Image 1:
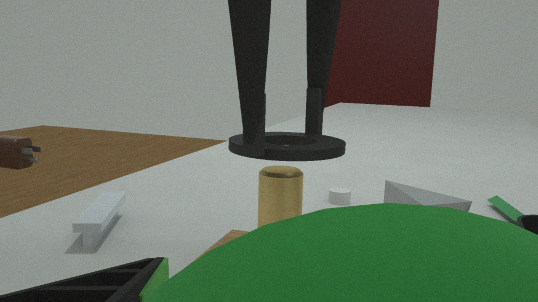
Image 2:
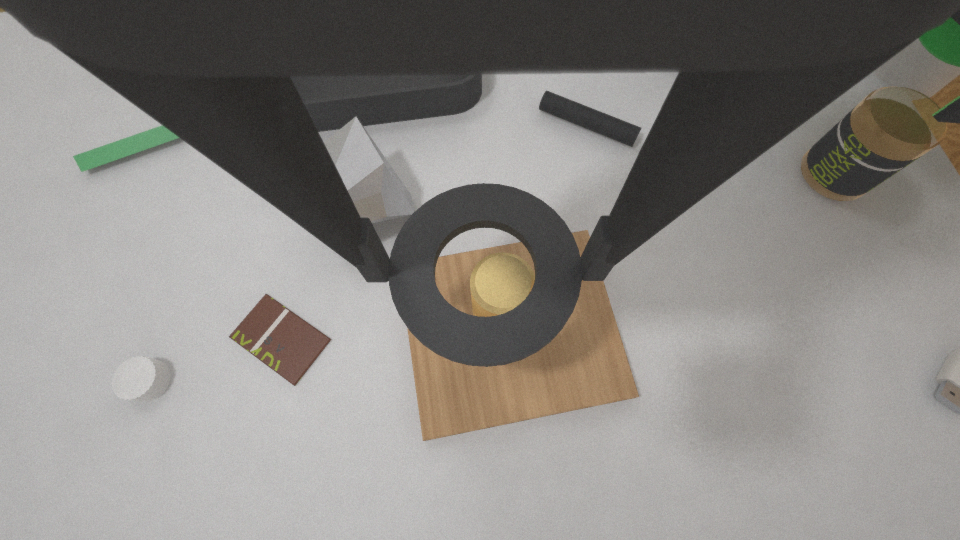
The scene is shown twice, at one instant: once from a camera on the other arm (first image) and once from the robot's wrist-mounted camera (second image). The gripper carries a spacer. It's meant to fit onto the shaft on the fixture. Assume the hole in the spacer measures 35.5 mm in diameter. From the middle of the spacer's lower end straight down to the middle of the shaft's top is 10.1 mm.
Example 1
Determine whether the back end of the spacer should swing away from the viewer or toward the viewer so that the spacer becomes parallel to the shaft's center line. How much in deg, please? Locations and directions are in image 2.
0°
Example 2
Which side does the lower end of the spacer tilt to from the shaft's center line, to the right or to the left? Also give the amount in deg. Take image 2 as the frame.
0°
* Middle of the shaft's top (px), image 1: [281, 169]
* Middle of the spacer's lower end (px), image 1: [286, 149]
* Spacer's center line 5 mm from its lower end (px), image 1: [286, 141]
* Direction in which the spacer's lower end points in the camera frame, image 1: [-0.03, 0.98, 0.18]
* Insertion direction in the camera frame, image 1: [-0.03, 0.98, 0.18]
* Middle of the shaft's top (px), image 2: [503, 281]
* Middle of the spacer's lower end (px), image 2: [484, 272]
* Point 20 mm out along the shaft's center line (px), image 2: [505, 260]
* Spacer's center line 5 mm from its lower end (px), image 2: [484, 267]
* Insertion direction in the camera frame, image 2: [0.01, 0.36, 0.93]
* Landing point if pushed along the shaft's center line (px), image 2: [485, 282]
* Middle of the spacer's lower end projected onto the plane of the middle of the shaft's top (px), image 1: [286, 167]
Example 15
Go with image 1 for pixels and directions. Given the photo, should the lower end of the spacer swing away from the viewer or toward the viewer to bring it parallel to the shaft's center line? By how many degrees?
0°
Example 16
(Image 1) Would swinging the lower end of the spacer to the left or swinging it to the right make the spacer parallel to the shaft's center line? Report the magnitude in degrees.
0°
